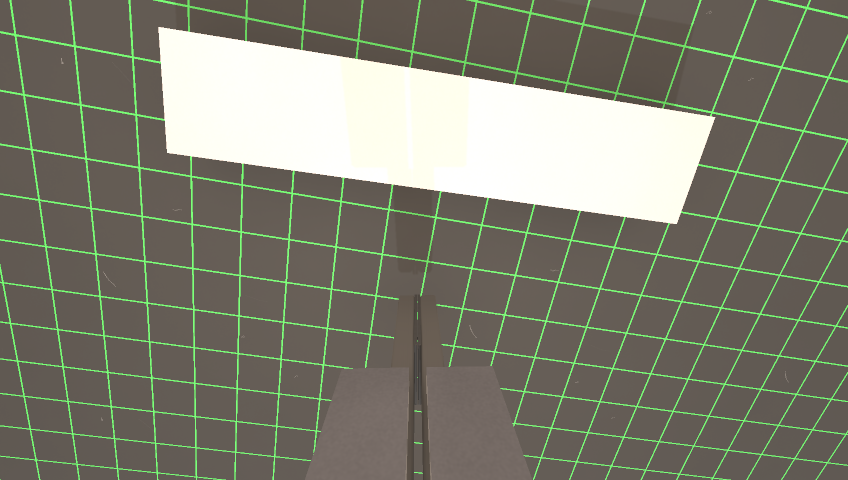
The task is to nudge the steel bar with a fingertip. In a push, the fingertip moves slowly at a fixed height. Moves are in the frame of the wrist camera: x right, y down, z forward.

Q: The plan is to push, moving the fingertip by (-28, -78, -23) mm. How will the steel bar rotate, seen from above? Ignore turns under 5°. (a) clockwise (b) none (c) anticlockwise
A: a
